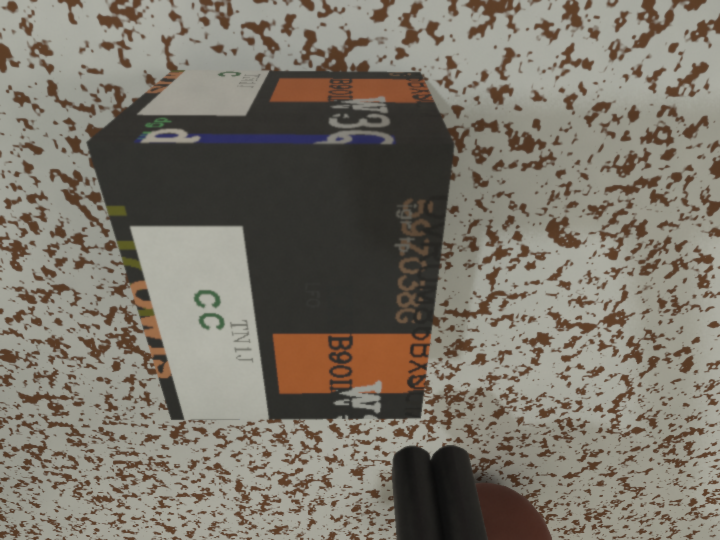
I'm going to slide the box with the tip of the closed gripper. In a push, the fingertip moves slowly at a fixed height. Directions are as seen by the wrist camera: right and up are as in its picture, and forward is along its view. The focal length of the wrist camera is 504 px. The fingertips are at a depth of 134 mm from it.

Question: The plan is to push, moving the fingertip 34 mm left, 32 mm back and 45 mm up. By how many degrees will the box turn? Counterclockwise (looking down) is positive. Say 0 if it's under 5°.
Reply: 0
